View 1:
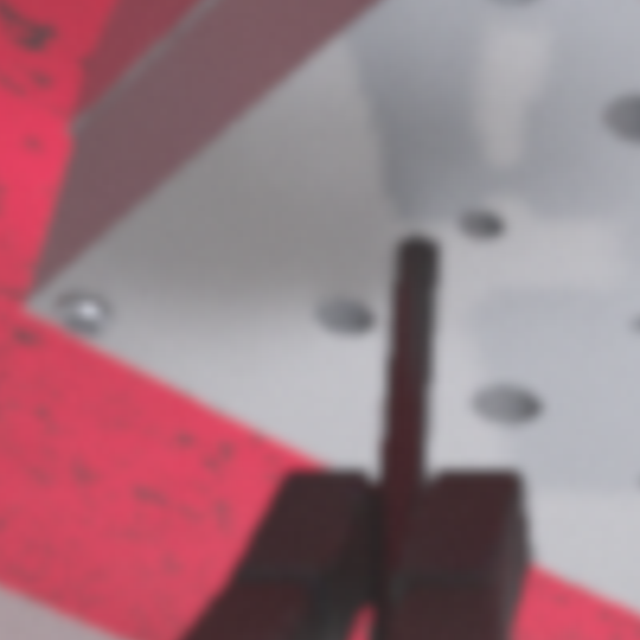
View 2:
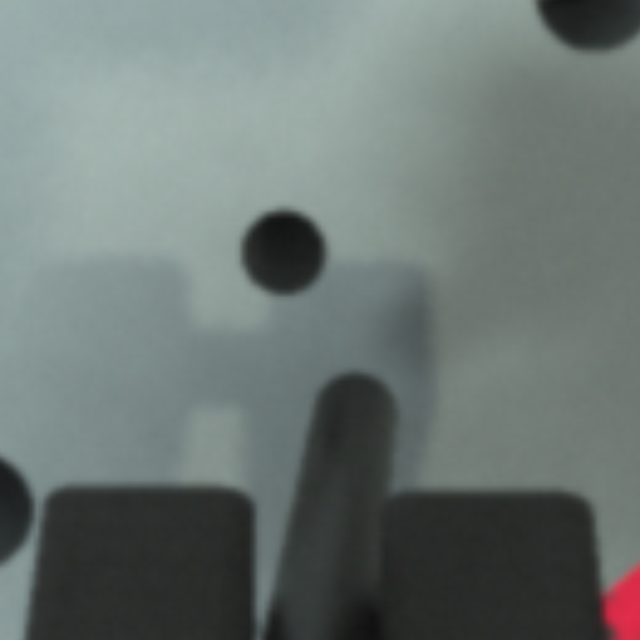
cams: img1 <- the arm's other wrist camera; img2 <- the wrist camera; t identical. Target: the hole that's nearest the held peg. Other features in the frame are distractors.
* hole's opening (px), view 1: (480, 225)
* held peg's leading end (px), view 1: (418, 247)
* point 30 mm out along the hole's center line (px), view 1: (452, 473)
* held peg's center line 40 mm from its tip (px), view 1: (394, 613)
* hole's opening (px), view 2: (283, 252)
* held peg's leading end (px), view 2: (355, 413)
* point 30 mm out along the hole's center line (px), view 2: (262, 407)
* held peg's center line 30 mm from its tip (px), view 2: (322, 623)
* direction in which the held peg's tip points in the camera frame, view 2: [0.06, 0.00, 1.00]
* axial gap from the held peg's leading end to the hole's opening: 8.2 mm
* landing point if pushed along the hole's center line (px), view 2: (355, 371)
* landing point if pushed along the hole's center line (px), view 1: (428, 183)
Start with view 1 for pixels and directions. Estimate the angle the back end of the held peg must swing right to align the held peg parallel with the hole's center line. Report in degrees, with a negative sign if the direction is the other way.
-3
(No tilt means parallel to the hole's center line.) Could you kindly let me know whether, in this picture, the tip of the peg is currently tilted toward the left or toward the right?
The tip is tilted toward the left.
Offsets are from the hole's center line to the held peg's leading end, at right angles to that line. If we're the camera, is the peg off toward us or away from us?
toward us
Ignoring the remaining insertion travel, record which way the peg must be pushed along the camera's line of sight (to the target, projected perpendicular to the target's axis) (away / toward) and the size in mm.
Away, 5.6 mm
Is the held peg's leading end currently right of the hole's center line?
no
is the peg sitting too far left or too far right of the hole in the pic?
too far left
